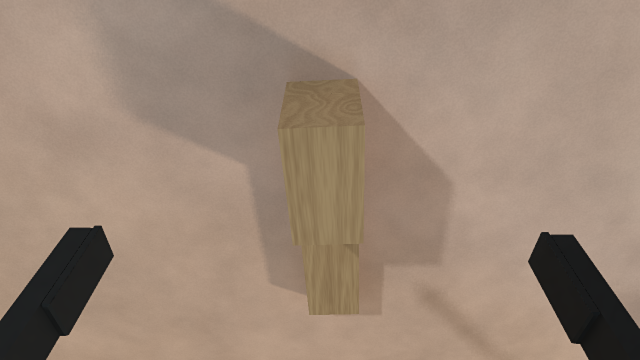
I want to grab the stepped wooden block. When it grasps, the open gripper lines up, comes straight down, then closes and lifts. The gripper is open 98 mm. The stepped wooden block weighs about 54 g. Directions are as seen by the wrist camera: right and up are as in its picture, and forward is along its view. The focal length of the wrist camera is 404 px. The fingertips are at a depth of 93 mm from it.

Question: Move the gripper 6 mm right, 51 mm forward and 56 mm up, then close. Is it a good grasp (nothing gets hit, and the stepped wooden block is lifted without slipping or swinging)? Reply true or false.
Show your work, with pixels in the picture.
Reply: Open fingertips: [200, 62] and [476, 66]
Their height above the table: 14 mm
Way in: clear.
Between the pads: nothing. They close 6 mm to the side of it.
Answer: false

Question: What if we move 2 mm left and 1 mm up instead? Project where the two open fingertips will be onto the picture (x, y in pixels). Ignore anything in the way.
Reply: [100, 235] and [525, 241]
